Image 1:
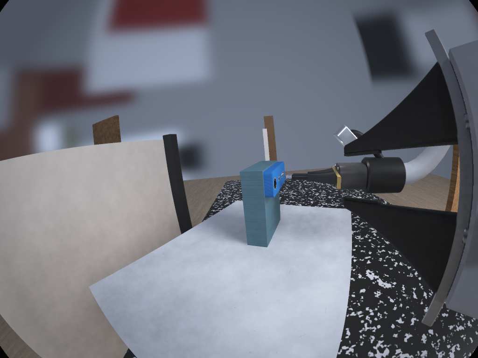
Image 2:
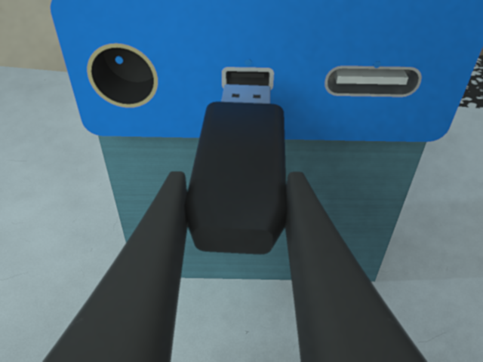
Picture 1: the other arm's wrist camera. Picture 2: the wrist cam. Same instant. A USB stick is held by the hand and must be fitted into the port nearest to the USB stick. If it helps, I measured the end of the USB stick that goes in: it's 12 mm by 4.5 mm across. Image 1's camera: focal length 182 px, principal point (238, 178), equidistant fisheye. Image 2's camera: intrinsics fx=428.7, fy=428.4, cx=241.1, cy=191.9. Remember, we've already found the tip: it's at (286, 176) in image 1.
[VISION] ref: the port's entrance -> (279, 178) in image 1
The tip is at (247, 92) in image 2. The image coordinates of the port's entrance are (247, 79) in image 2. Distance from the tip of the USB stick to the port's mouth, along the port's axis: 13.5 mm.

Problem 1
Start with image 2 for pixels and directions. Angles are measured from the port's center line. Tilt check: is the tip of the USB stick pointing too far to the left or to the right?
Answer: right

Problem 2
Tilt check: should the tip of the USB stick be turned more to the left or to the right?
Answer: left

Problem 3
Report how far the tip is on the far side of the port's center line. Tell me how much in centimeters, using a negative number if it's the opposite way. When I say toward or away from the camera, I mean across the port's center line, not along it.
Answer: -0.33
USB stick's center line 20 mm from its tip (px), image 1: (296, 176)
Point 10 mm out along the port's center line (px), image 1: (284, 178)
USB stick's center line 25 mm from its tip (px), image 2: (241, 149)
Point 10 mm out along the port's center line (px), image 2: (247, 97)
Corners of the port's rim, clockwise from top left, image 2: (225, 70), (269, 71), (268, 87), (225, 87)
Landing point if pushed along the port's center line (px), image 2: (247, 68)
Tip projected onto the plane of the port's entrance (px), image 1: (279, 176)
